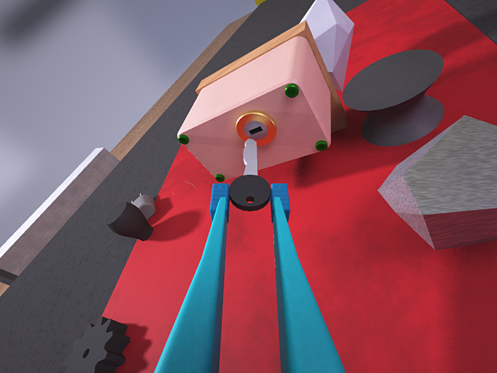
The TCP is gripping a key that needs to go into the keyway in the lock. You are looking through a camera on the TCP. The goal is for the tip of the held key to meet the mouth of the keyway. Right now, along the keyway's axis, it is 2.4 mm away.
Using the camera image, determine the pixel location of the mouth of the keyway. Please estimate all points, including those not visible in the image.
[255, 130]
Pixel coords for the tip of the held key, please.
[249, 140]
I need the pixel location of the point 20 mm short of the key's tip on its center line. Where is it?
[249, 164]
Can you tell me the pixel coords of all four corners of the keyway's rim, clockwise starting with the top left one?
[248, 130], [260, 126], [263, 130], [251, 134]
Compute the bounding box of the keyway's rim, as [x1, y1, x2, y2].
[248, 126, 263, 134]
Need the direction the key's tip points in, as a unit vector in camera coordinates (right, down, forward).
[0.00, -0.75, 0.66]
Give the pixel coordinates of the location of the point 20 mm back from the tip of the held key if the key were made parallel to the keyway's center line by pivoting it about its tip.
[243, 165]
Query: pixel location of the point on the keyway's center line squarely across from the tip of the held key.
[255, 133]
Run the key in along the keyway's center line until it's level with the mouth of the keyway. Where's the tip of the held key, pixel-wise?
[250, 138]
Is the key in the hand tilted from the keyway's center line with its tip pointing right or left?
Left
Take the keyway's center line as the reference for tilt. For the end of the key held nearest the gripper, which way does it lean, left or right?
right
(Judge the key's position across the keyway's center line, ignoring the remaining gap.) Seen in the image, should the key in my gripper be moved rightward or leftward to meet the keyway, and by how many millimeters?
Rightward, 1.7 mm
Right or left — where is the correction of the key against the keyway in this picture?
Right
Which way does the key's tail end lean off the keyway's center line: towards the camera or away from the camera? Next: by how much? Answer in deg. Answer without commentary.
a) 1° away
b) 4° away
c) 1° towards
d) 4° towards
d
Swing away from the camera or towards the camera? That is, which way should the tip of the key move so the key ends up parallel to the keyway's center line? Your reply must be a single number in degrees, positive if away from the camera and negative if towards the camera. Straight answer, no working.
-4
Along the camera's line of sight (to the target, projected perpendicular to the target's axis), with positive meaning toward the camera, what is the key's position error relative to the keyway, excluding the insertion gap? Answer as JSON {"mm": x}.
{"mm": -6.4}
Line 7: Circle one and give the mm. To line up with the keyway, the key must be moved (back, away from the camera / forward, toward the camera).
Forward, toward the camera, 6.4 mm
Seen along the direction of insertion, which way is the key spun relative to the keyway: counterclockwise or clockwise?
It's spun clockwise.
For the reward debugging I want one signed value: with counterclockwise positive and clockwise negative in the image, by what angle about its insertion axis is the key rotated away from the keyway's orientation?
-33°
